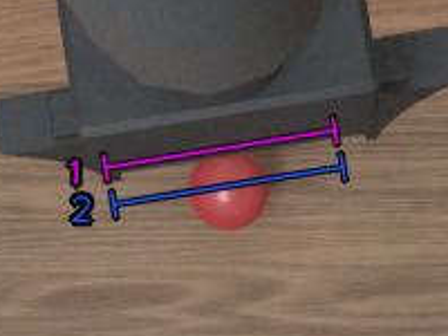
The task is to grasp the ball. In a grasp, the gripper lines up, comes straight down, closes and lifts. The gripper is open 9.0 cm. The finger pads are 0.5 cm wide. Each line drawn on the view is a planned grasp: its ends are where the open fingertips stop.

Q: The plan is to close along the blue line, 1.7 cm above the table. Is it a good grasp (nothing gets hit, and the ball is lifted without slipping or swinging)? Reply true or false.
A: true
